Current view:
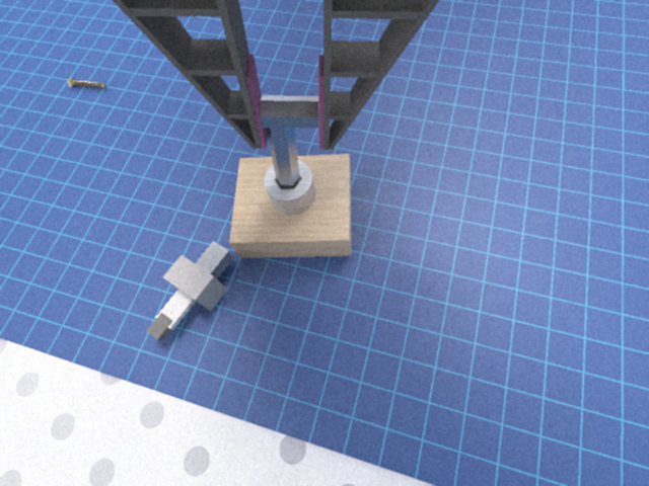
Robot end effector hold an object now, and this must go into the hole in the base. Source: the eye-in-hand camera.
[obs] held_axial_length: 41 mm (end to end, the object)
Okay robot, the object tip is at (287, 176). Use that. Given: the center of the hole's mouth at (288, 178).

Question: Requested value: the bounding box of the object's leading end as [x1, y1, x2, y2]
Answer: [277, 169, 297, 184]

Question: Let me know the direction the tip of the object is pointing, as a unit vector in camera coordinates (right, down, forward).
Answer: [0.00, 0.40, 0.92]

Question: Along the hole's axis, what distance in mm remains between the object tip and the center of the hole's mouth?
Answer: 1.4 mm

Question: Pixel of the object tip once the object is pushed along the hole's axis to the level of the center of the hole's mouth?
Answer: (288, 178)

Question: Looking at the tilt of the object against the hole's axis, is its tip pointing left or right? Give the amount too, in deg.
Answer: left, 5 deg

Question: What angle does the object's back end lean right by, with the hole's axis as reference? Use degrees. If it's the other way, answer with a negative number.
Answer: 5

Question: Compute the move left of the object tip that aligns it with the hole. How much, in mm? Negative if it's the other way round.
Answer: 0.1

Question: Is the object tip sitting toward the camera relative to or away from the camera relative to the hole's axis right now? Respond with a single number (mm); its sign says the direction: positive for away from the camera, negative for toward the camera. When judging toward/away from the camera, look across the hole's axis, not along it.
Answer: 0.0

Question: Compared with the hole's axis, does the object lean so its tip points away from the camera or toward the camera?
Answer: away

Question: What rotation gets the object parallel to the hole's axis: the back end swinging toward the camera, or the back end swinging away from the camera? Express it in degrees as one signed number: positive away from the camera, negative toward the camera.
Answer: 2

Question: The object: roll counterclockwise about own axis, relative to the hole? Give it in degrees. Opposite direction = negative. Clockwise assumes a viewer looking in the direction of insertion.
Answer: 0
